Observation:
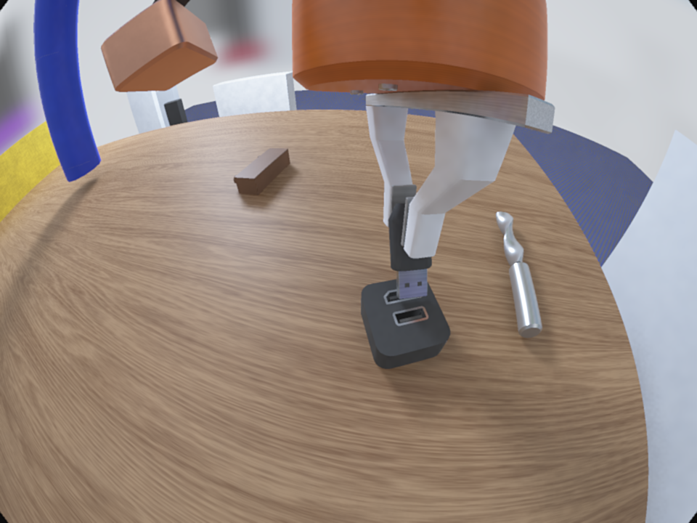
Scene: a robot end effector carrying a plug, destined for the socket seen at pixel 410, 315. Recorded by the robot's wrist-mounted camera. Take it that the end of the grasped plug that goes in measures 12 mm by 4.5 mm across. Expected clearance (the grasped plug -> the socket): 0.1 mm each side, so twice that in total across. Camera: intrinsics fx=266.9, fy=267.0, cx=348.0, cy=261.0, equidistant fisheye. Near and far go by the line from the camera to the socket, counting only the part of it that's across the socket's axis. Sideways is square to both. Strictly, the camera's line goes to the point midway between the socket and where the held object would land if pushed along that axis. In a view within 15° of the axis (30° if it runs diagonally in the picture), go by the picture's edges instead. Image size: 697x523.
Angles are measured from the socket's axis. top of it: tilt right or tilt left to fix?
right
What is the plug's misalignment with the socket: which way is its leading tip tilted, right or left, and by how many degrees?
Right, 15 degrees
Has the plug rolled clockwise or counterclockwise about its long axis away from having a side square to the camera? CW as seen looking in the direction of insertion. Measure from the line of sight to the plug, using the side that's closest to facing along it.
counterclockwise
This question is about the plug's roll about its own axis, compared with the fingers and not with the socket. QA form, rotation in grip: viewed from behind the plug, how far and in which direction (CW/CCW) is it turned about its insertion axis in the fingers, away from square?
8° CW
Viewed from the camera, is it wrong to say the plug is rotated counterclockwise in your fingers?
Yes
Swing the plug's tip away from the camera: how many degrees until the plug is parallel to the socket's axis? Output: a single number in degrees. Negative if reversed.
32
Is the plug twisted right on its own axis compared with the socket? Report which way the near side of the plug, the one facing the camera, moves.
no
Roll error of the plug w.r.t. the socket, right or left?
left
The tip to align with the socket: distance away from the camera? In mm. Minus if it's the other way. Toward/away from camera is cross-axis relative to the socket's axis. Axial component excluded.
-7.6
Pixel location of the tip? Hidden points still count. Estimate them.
(412, 296)
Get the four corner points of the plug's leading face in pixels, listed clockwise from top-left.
(396, 296), (423, 292), (427, 296), (399, 299)
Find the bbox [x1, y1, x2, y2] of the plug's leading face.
[396, 292, 427, 299]
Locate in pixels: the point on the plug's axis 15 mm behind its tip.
(411, 260)
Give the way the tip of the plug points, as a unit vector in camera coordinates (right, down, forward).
[0.08, 0.98, 0.20]
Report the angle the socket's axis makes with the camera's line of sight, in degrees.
33°
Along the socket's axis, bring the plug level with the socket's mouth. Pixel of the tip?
(410, 300)
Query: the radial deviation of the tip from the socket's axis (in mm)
7.8 mm
